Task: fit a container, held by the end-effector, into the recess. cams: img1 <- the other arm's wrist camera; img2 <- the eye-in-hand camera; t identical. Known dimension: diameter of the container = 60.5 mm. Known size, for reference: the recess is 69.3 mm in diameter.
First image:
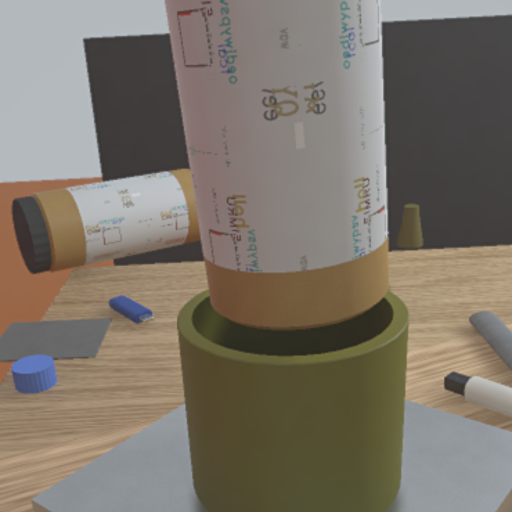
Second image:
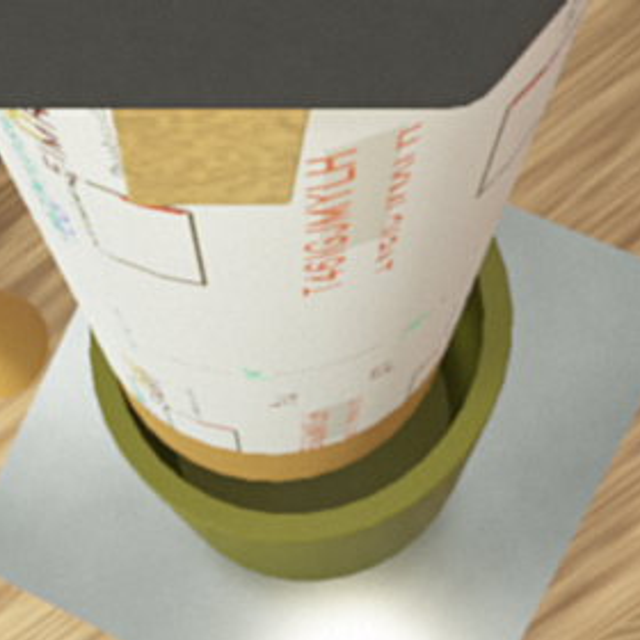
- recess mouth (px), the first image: [291, 311]
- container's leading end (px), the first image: [299, 293]
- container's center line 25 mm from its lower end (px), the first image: [292, 223]
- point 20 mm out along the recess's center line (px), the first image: [290, 255]
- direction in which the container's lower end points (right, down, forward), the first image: [0.12, 0.90, 0.43]
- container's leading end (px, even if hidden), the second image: [276, 318]
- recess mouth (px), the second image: [293, 330]
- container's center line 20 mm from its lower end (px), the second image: [273, 265]
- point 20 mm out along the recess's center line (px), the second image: [285, 285]
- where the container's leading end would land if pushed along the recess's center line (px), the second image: [279, 332]
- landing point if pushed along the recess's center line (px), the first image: [299, 311]
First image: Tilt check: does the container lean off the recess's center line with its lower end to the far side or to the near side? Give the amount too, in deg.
far side, 1 degree
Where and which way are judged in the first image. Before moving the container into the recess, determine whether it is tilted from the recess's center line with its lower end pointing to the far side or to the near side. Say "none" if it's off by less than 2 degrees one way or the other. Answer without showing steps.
none
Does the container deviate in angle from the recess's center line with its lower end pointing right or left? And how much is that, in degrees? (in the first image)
right, 4 degrees
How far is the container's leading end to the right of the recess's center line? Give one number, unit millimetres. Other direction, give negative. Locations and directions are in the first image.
2.7
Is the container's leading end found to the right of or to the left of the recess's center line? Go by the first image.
right
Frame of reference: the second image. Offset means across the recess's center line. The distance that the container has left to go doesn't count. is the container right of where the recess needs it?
no
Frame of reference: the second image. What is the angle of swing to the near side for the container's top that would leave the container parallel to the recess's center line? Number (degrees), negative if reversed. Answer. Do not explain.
1
